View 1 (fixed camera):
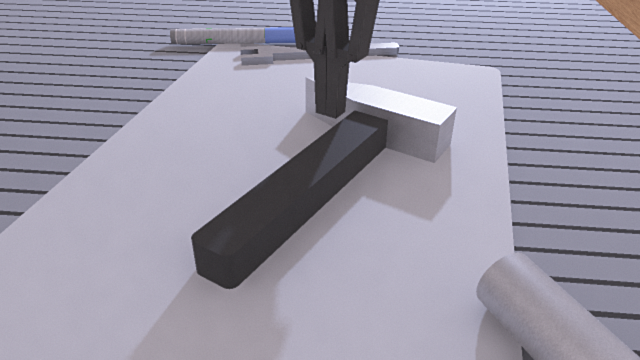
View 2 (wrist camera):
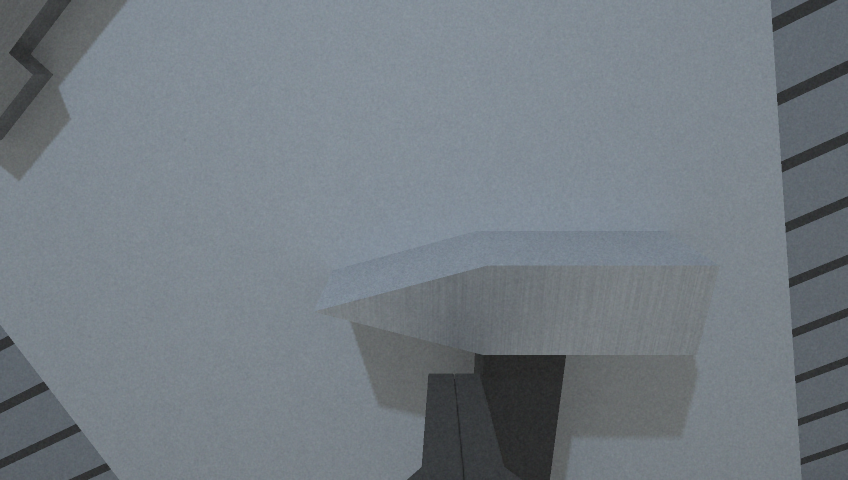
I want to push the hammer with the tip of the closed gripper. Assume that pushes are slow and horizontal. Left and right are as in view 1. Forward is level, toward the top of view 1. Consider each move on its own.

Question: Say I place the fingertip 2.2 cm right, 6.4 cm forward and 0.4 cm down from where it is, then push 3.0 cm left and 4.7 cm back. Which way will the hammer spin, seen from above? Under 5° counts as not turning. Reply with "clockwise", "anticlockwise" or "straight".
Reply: anticlockwise

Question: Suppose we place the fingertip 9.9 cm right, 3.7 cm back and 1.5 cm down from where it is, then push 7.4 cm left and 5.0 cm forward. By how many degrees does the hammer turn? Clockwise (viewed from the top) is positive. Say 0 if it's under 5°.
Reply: 0

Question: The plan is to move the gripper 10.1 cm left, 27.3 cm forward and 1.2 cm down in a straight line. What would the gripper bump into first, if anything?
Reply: The hammer

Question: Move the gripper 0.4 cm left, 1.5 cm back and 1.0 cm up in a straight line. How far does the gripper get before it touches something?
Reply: All the way

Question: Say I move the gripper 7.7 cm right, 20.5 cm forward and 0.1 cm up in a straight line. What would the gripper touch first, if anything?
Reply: The hammer

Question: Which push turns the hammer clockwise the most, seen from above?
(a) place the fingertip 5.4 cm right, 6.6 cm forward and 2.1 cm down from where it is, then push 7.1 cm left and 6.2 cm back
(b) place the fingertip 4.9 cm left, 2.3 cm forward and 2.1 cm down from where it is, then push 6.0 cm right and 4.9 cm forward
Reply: (b)
